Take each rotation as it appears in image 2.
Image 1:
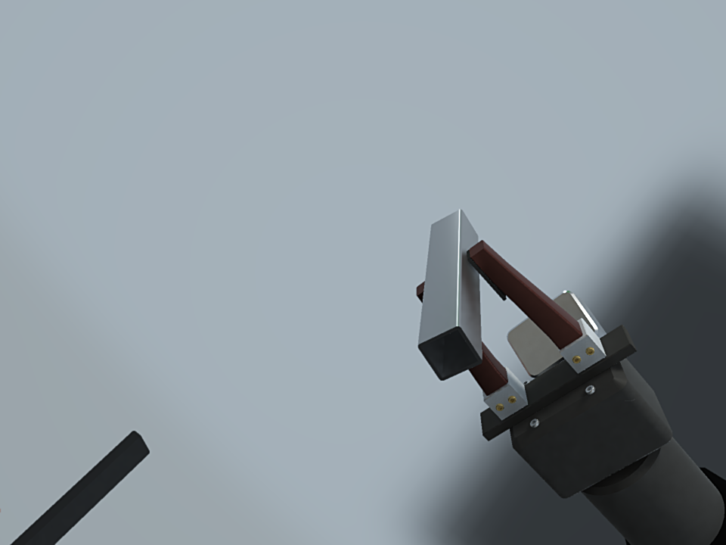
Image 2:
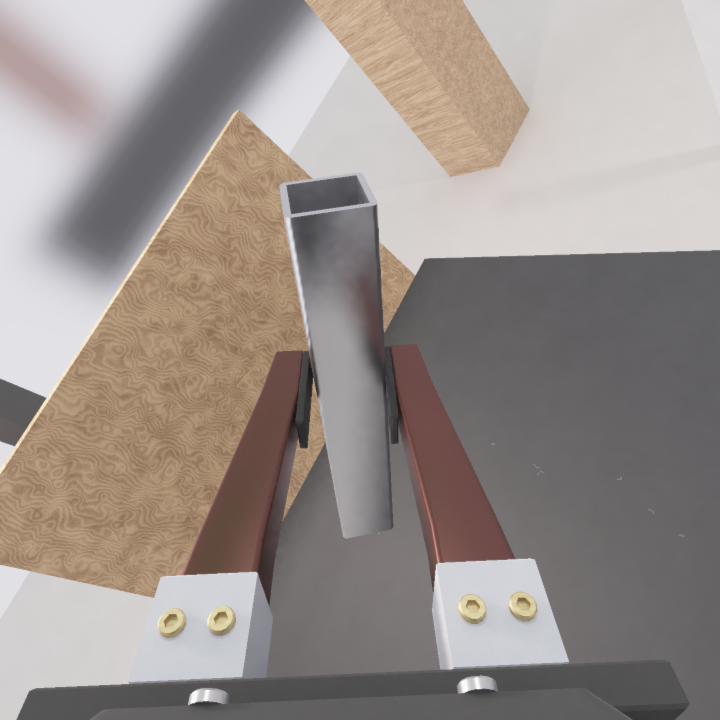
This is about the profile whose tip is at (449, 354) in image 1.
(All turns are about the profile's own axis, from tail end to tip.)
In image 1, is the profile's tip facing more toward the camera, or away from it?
Toward
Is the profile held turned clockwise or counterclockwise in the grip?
Counterclockwise
